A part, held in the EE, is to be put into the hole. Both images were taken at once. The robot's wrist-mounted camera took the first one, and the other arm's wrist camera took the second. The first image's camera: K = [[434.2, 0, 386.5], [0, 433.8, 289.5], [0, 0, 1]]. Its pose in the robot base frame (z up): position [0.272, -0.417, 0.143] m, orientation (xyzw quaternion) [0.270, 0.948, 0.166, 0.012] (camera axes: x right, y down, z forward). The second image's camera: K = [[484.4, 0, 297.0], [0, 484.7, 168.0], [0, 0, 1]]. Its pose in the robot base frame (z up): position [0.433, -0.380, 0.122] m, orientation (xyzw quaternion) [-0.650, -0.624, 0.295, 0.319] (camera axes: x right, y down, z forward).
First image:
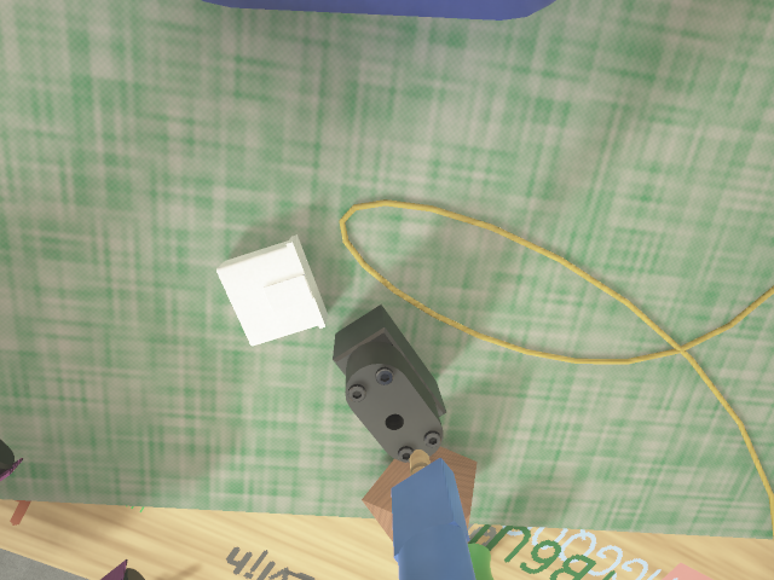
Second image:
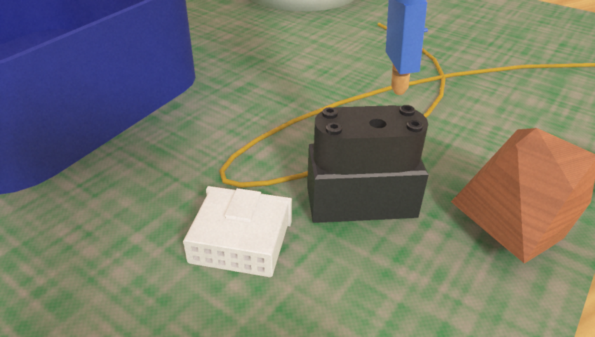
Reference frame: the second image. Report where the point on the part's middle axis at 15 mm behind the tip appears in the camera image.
[403, 48]

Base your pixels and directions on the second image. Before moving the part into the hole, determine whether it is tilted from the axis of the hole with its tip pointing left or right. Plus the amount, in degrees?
4 degrees right

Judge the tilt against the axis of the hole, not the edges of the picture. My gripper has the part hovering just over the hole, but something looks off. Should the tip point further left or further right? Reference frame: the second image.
Further left.

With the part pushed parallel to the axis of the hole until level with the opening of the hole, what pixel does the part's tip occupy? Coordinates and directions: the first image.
[414, 432]

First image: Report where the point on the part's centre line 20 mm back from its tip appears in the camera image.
[426, 508]

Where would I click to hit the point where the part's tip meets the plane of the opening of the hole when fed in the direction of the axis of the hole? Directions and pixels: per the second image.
[395, 118]

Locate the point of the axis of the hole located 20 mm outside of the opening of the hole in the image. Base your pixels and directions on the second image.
[385, 66]

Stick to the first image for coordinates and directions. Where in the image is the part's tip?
[418, 454]

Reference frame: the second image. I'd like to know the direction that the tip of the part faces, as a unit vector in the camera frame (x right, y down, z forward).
[0.06, 0.77, 0.63]

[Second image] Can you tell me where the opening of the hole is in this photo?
[377, 123]

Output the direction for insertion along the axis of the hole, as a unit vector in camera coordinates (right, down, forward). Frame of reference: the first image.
[-0.07, -0.32, 0.94]

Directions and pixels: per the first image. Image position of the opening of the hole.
[394, 422]

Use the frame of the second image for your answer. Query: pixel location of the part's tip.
[399, 92]

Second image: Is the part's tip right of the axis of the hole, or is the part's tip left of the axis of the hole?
Right

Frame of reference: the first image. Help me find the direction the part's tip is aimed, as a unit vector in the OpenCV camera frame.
[-0.02, -0.27, 0.96]

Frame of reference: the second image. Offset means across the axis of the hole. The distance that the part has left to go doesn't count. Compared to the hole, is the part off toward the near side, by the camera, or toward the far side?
Toward the far side, 5 mm.

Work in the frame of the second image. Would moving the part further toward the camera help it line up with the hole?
Yes

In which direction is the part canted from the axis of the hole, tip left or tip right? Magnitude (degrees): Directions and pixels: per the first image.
2 degrees right
